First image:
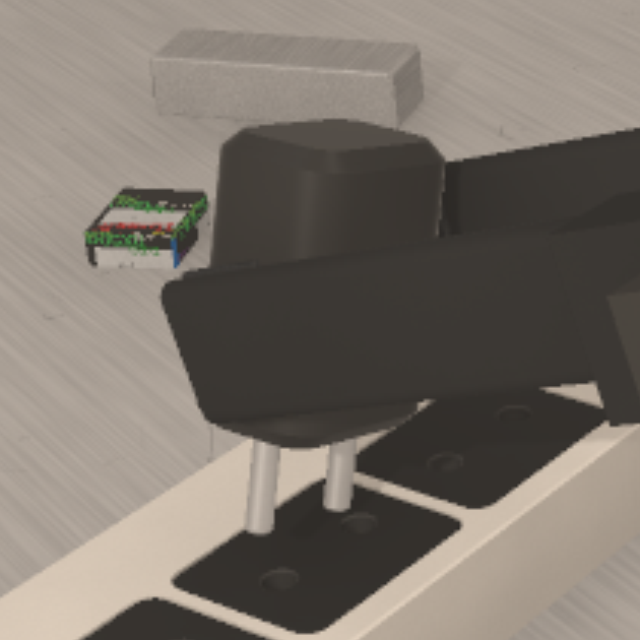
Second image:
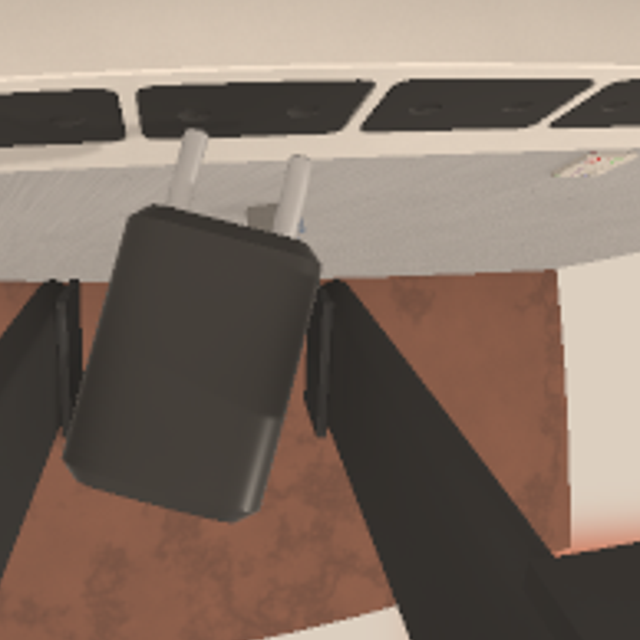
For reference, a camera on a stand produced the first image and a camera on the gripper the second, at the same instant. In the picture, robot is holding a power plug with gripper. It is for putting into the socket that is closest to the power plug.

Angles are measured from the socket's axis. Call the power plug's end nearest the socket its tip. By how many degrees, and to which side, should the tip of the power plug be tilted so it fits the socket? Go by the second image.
17° to the left
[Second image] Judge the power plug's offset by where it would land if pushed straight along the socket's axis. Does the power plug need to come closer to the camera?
Yes.
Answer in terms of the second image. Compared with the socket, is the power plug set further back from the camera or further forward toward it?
Further back
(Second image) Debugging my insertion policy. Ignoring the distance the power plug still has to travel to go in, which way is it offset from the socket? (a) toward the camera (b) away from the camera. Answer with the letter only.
b
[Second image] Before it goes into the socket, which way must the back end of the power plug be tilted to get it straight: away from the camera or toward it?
The back end must be tilted 2° away from the camera.
